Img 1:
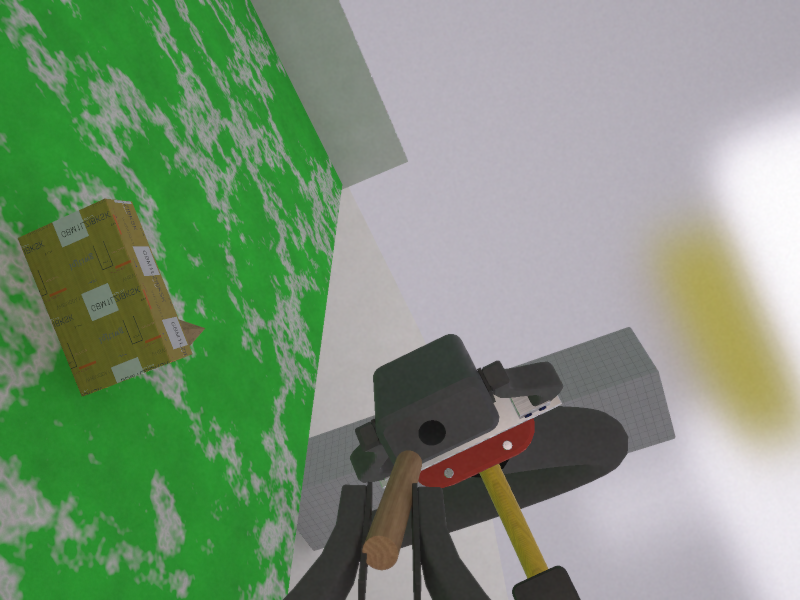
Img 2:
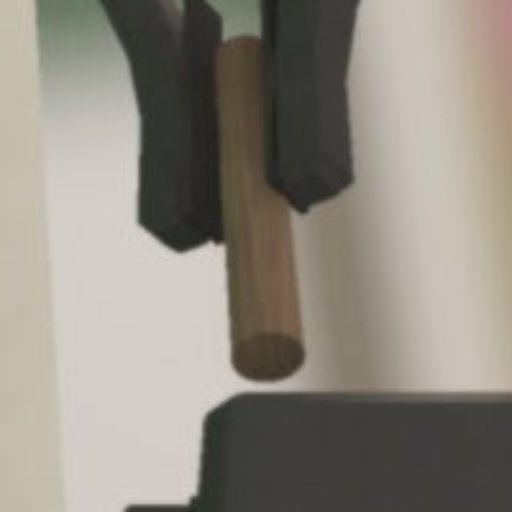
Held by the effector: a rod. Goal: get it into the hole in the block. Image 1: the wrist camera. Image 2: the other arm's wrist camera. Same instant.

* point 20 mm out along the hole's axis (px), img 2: (361, 268)
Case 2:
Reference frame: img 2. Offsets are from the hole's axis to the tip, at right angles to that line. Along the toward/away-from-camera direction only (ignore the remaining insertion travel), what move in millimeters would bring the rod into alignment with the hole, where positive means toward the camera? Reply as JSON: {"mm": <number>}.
{"mm": -2}
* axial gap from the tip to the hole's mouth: 7 mm
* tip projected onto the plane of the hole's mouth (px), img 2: (265, 412)
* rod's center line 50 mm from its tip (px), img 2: (246, 78)
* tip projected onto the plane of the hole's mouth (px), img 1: (407, 453)
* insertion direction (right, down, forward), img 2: [0.00, 0.75, -0.66]
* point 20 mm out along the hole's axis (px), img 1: (439, 464)
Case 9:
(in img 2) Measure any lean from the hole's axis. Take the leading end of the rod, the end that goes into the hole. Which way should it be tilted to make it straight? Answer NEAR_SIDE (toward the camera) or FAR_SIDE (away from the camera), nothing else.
FAR_SIDE
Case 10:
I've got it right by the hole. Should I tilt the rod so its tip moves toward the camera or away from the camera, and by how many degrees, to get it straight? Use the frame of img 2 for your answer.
Tip away from the camera, 12°
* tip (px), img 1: (408, 463)
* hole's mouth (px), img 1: (432, 432)
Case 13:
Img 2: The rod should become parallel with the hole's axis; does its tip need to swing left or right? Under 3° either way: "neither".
left
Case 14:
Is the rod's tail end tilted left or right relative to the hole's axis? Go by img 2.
left
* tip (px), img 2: (268, 358)
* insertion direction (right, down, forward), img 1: [-0.06, -0.25, 0.97]
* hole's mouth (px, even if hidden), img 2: (359, 424)
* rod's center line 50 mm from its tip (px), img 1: (383, 543)
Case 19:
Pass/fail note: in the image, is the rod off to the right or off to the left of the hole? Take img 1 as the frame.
Off to the left
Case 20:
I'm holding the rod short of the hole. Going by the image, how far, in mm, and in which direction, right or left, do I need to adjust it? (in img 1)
9 mm, right
